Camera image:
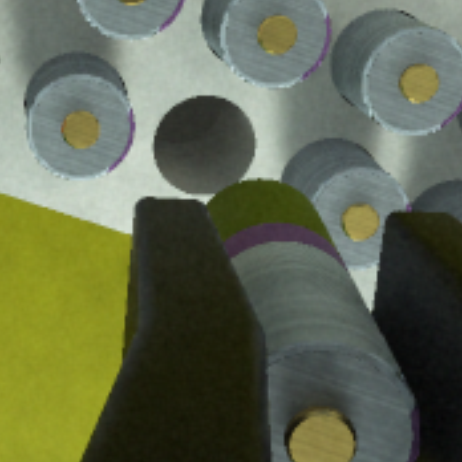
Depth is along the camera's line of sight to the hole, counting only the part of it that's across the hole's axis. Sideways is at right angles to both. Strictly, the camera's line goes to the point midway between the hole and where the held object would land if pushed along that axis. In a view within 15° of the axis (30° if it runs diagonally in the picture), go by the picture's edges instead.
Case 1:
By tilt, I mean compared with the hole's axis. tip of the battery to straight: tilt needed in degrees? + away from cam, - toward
-4°

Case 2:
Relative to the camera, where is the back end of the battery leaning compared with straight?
Toward the camera

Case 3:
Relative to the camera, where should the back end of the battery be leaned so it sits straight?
Away from the camera

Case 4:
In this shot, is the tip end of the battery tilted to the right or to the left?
It's tilted to the right.
